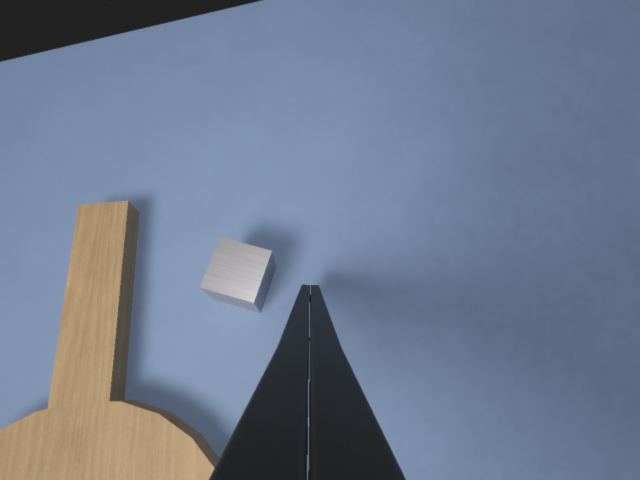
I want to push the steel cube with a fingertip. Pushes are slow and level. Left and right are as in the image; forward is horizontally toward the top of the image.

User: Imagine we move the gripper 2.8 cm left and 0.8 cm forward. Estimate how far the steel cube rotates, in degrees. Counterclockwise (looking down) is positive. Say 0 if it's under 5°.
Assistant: 0
